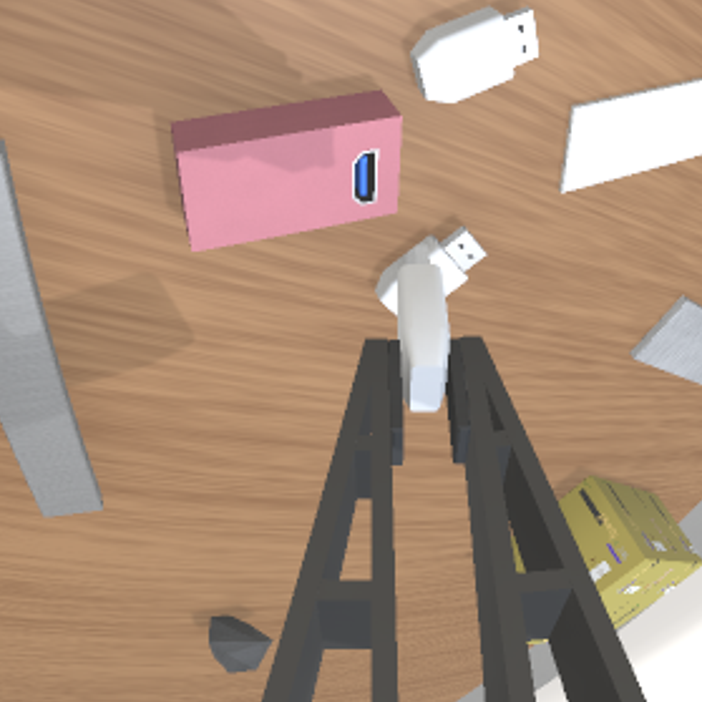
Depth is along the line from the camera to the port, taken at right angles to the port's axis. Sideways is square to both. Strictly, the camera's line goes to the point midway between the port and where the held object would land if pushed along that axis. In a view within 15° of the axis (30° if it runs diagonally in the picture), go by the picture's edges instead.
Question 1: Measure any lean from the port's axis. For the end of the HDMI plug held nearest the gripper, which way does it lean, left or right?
left

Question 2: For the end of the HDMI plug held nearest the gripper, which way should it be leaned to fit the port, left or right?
right

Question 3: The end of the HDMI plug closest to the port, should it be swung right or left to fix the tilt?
It should be swung left.

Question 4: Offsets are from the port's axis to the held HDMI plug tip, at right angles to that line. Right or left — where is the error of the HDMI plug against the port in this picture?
Left

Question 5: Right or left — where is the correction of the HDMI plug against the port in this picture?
Right

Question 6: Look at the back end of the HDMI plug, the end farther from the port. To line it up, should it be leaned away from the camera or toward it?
Away

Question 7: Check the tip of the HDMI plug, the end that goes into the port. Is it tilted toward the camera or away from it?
Away from it
